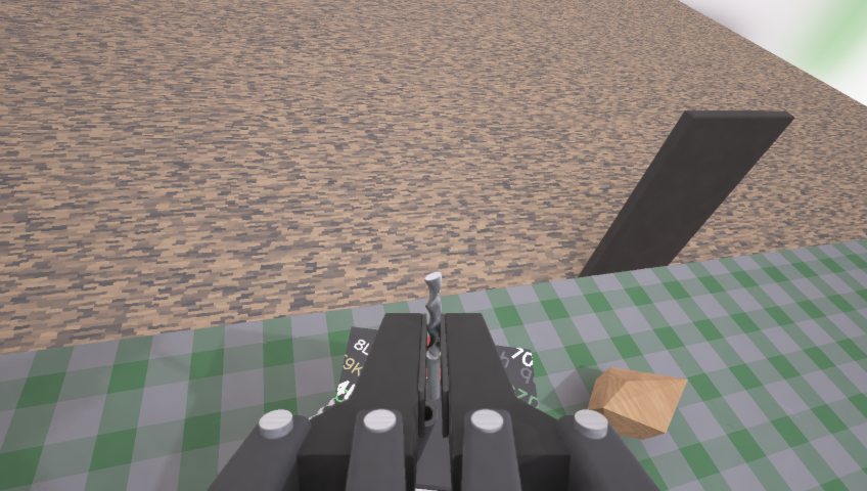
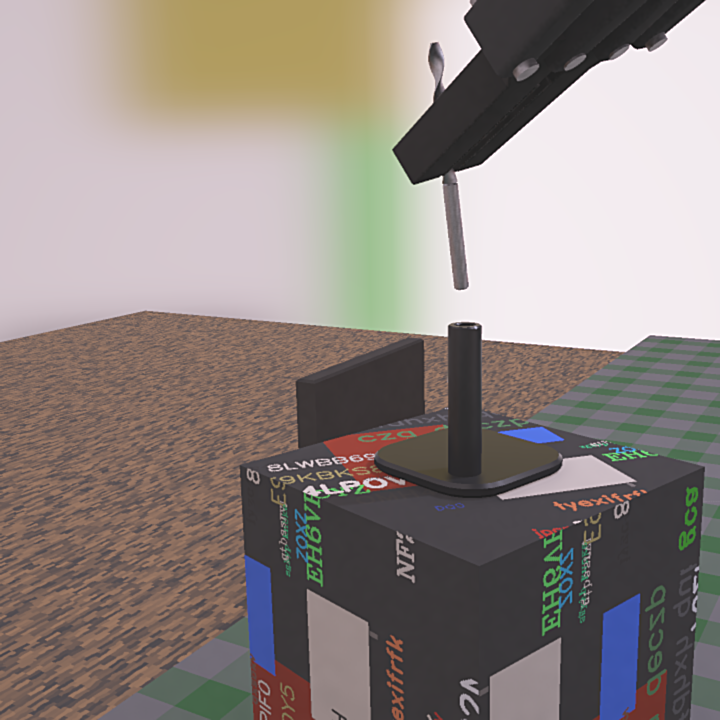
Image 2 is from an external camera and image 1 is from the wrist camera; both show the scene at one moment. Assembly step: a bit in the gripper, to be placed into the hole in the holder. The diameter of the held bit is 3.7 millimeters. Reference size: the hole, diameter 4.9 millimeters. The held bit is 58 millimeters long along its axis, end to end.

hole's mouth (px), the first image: [425, 412]
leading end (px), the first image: [433, 395]
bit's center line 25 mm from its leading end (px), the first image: [433, 354]
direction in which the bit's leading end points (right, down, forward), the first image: [0.00, 0.69, 0.72]
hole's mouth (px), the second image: [464, 324]
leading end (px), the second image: [461, 288]
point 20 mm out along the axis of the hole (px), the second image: [464, 242]
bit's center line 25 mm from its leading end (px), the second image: [450, 186]
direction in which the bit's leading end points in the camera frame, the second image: [0.14, 0.94, 0.32]
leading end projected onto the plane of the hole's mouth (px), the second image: [461, 322]
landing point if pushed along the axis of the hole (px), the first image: [429, 406]
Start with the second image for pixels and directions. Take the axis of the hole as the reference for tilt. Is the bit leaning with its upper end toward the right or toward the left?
Its upper end is leaning toward the left.
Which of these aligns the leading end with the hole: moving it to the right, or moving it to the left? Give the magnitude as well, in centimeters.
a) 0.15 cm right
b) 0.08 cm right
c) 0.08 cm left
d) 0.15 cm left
b
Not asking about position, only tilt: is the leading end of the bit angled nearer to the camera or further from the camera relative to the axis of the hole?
further
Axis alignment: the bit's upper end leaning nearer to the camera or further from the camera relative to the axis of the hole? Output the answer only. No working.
nearer
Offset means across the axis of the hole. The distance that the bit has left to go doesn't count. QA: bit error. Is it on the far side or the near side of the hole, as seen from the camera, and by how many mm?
Far side, 2.2 mm
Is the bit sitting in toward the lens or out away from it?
out
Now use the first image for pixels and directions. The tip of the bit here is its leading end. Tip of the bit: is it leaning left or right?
Right.
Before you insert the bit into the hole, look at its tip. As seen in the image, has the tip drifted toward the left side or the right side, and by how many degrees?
The right side, 9 degrees
